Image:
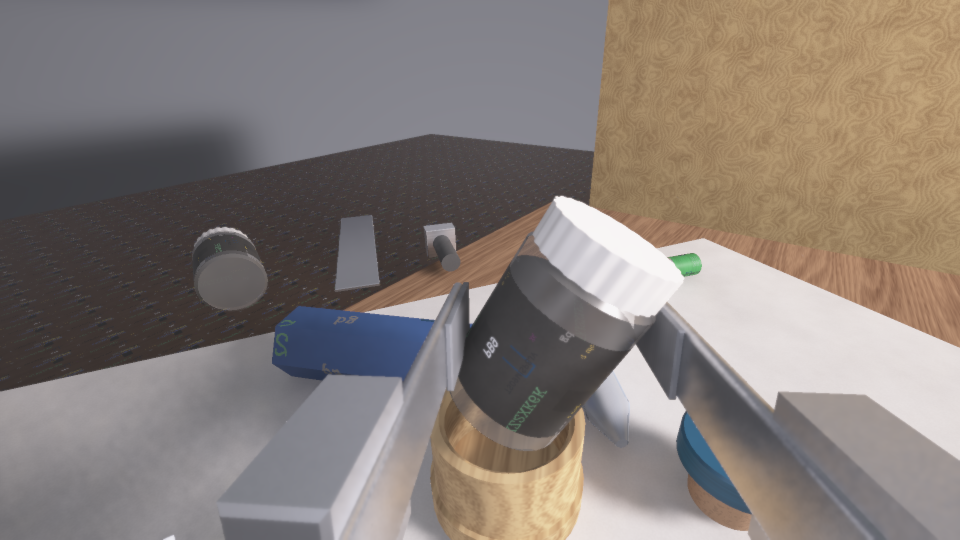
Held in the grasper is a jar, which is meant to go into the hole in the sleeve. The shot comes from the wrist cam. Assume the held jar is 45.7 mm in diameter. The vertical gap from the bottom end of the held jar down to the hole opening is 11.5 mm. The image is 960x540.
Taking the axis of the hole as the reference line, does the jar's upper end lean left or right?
right
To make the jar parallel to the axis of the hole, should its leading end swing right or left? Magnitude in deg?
29 degrees right
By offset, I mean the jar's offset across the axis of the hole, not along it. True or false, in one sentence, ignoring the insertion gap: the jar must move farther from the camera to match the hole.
True, it must move farther from the camera.
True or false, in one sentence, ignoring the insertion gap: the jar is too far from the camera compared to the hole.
False, it is not too far from the camera.
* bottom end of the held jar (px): [501, 397]
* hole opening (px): [506, 413]
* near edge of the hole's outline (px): [506, 468]
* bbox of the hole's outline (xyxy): [444, 371, 569, 468]
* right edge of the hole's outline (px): [568, 414]
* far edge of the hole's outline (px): [505, 371]
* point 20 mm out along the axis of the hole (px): [506, 373]
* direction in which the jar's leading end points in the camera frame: [-0.46, 0.78, 0.41]
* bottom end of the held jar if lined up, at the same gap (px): [506, 390]
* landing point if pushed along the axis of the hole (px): [501, 420]
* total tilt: 29 degrees
